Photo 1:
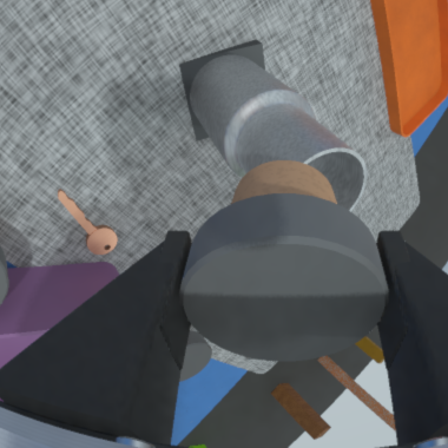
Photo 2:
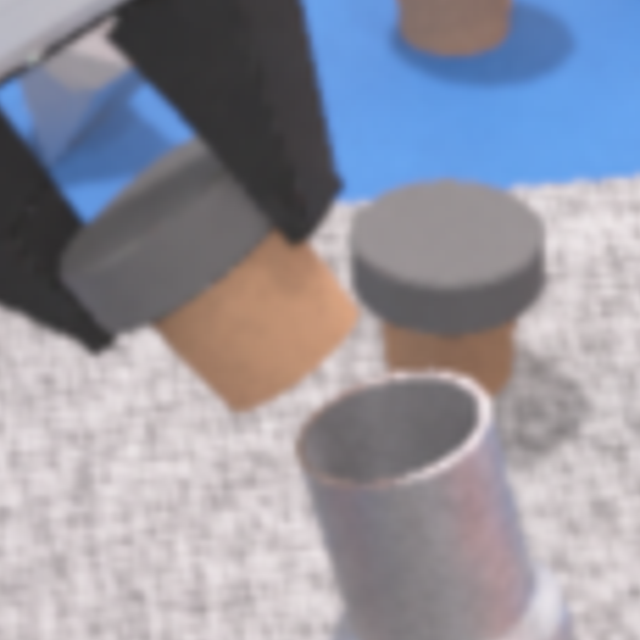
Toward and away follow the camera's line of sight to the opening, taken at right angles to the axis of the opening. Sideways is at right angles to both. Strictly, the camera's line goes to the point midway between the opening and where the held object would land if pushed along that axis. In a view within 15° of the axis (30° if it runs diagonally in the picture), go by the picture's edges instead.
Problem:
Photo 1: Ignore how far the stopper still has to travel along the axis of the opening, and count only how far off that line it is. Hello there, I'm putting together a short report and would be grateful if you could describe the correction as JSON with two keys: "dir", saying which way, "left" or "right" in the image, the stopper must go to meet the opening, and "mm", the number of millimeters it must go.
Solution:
{"dir": "right", "mm": 12}

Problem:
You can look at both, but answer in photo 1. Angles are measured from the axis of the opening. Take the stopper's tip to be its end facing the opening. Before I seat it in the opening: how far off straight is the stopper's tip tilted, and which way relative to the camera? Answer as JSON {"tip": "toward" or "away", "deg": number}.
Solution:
{"tip": "away", "deg": 16.3}

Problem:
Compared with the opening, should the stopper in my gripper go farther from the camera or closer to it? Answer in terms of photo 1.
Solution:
It should go farther from the camera.

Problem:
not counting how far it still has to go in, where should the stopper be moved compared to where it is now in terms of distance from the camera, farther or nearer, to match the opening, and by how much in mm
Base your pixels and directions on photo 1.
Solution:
farther, 19 mm

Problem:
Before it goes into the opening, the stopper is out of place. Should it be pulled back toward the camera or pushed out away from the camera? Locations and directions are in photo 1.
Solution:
Pushed out

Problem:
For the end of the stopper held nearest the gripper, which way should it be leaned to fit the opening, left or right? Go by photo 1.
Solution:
right
